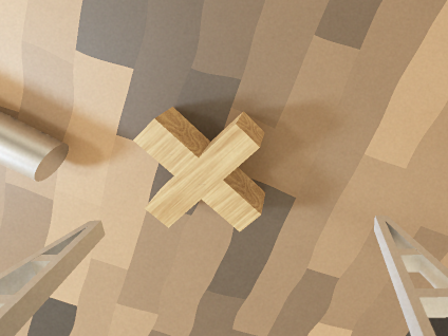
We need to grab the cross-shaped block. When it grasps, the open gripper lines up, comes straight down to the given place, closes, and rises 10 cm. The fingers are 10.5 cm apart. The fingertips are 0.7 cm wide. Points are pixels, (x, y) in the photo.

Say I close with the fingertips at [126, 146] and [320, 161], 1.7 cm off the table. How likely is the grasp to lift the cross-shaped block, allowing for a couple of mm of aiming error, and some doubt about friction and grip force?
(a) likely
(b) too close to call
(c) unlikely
a
